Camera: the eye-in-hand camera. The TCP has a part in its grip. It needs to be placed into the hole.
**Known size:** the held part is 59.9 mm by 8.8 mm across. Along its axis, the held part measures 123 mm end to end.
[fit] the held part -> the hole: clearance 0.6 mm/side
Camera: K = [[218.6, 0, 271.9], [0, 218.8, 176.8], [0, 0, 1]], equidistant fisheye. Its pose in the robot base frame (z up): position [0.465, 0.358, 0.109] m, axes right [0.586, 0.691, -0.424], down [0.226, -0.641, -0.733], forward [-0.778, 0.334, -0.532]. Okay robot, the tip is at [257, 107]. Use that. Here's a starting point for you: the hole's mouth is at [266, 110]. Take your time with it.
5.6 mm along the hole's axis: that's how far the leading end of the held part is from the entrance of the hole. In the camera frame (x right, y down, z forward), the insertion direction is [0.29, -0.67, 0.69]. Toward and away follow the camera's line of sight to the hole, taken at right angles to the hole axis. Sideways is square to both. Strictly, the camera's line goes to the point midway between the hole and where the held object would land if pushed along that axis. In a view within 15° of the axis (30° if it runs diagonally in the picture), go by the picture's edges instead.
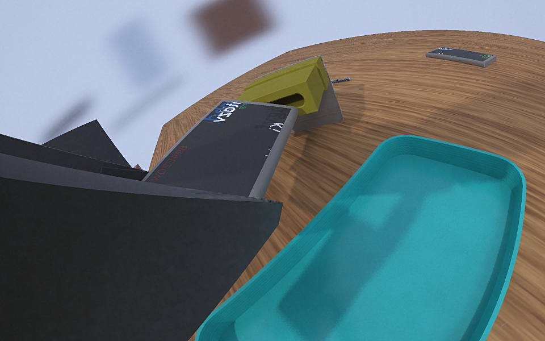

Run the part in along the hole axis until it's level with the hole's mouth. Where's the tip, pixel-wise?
[260, 103]
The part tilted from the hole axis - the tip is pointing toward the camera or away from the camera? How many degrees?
away, 1°
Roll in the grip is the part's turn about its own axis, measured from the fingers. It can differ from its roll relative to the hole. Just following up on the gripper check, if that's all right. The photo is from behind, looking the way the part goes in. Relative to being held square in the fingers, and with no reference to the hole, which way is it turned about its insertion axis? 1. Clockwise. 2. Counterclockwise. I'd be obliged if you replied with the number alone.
1
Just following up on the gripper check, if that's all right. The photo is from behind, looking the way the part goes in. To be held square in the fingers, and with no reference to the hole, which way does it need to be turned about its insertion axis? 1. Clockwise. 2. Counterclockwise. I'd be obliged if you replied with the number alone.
2
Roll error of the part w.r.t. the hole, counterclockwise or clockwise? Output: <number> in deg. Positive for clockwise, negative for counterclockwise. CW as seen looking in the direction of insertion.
26
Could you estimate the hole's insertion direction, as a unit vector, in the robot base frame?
[-0.51, 0.86, 0.00]
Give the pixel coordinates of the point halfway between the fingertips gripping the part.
[197, 192]
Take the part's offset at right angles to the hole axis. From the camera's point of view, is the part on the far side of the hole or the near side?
The near side
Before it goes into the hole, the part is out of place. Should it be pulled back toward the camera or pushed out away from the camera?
Pushed out
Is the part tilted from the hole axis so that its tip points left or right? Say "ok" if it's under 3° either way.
ok
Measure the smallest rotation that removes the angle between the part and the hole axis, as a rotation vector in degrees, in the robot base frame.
[0, 0, -1]
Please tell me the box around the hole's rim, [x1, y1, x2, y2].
[234, 95, 304, 124]
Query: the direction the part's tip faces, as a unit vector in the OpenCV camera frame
[0.27, -0.66, 0.70]
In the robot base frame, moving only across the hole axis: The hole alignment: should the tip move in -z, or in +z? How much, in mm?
-z, 6.5 mm
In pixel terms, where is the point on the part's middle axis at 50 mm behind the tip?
[228, 144]
